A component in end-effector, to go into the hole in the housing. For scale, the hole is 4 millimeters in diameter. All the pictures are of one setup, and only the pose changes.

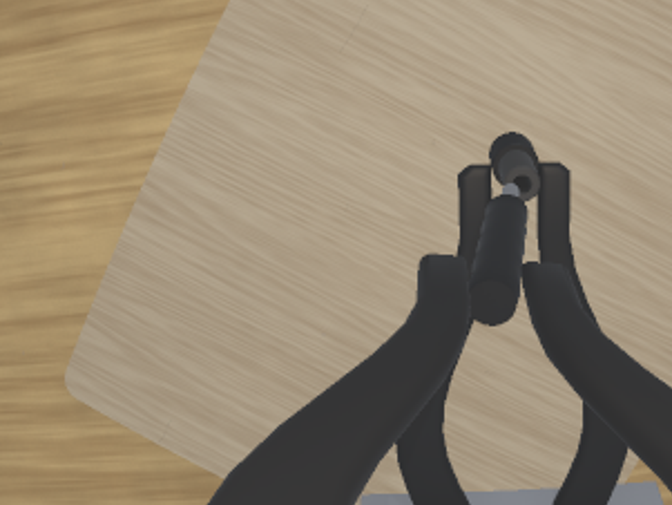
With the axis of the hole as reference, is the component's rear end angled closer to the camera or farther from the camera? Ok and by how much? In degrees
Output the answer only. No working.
0°
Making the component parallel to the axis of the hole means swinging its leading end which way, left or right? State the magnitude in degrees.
8° left
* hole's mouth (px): (522, 184)
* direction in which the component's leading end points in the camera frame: [0.14, -0.36, 0.92]
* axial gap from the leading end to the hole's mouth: 2.9 mm

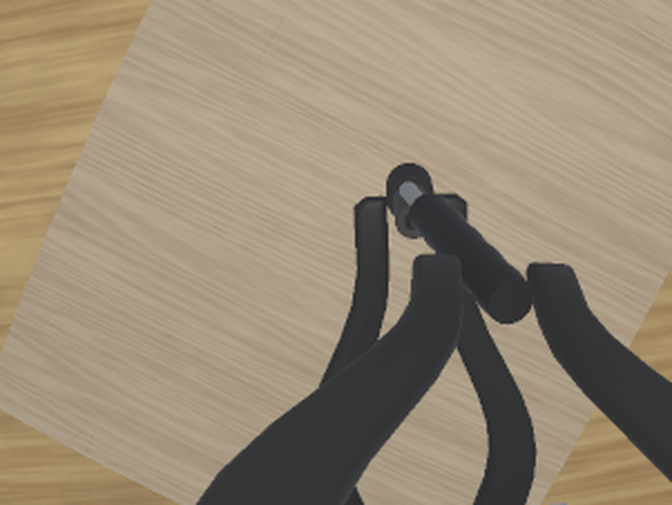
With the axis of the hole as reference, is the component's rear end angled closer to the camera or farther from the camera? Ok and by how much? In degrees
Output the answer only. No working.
5° farther
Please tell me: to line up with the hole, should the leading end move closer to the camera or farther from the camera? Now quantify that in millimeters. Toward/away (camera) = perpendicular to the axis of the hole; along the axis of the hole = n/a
7.4 mm farther
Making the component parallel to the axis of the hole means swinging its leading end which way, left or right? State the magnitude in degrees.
15° right
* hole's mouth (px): (414, 221)
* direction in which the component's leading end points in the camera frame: [-0.33, -0.36, 0.87]
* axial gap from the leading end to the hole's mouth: 0.6 mm

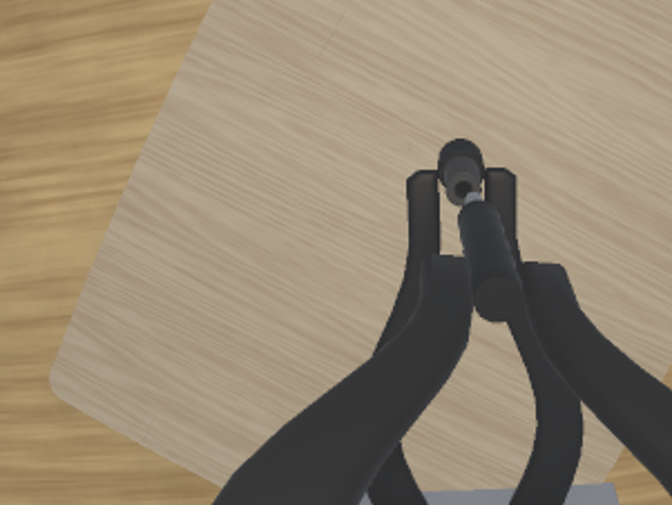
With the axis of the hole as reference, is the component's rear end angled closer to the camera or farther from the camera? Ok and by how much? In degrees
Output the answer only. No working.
1° farther
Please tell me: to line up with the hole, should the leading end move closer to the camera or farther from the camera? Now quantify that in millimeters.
0.4 mm closer
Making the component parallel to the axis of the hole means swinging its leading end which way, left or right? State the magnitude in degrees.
2° right
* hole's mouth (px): (463, 190)
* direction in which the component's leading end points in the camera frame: [-0.02, -0.31, 0.95]
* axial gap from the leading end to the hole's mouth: 6.7 mm

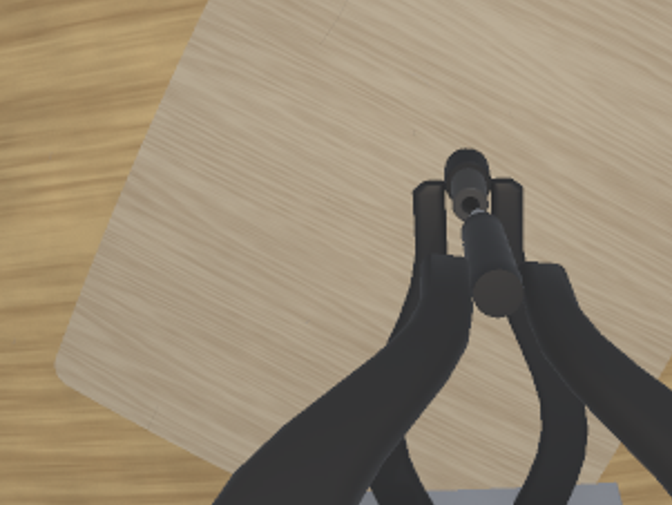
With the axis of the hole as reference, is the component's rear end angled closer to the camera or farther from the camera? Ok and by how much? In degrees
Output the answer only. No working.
7° closer
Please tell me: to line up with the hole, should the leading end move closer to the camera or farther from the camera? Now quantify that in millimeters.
0.8 mm closer
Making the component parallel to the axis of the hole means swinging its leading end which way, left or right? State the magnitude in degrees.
2° right
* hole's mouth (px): (470, 205)
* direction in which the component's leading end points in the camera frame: [0.00, -0.23, 0.97]
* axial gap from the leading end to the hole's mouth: 5.5 mm

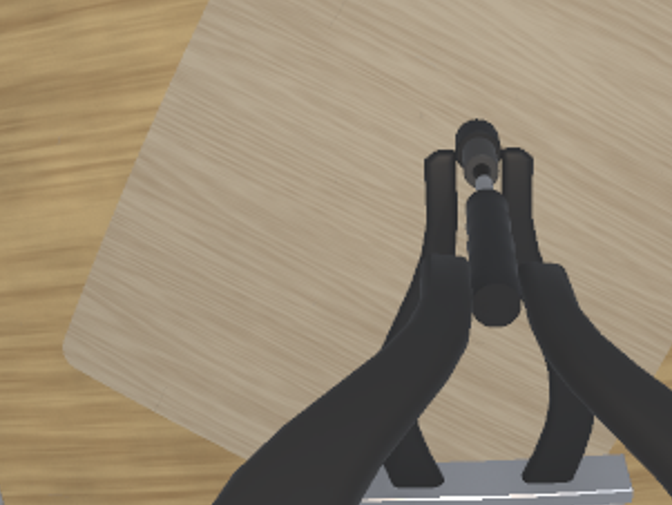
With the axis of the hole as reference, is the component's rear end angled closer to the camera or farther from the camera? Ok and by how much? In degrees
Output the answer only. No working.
3° farther
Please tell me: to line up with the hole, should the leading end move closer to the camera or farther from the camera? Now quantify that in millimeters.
1.2 mm farther
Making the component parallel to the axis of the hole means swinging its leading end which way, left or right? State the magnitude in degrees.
1° left
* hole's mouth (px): (481, 172)
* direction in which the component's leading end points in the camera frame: [0.02, -0.40, 0.92]
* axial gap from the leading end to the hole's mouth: 11.1 mm

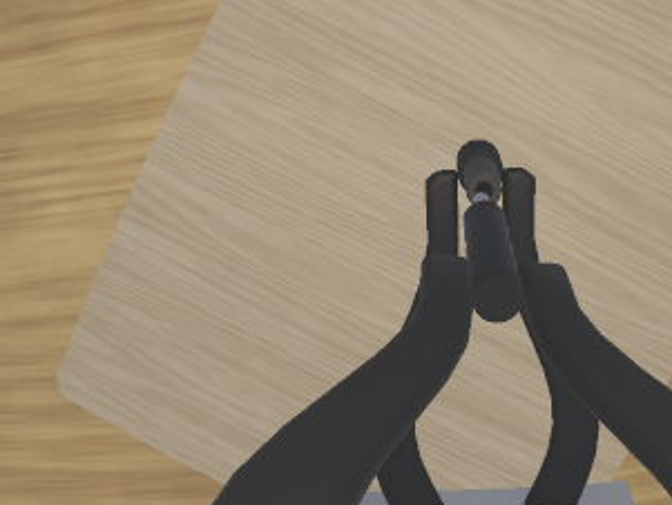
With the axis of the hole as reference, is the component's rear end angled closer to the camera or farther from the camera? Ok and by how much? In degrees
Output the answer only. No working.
0°
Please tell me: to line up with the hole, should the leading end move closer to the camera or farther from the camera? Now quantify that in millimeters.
0.3 mm farther
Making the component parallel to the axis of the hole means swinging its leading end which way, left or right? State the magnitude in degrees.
0°
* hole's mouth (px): (484, 190)
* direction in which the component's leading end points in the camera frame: [0.01, -0.31, 0.95]
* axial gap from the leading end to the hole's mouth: 7.5 mm

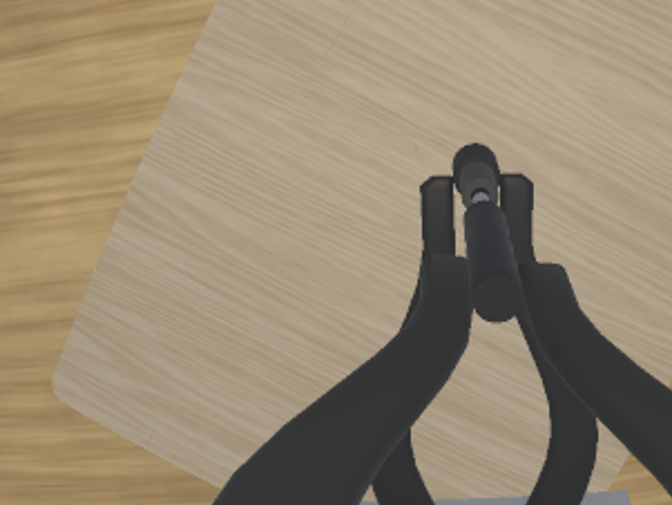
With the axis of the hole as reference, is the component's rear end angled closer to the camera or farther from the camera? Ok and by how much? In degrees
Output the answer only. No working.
0°
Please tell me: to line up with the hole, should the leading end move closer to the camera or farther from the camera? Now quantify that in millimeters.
0.0 mm
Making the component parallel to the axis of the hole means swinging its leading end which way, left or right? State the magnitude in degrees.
0°
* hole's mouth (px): (480, 196)
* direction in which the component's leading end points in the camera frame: [0.01, -0.31, 0.95]
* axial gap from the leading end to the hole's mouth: 2.6 mm

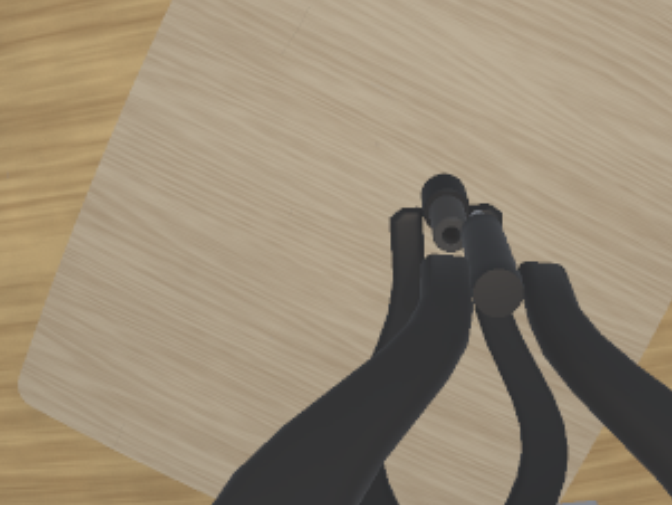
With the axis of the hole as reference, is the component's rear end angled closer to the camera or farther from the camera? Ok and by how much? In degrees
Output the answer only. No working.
8° closer
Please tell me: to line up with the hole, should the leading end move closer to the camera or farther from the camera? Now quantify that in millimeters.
2.6 mm farther
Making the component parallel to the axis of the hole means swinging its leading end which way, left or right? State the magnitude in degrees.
0°
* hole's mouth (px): (451, 235)
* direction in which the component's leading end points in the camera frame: [-0.01, -0.22, 0.98]
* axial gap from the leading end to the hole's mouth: 0.4 mm
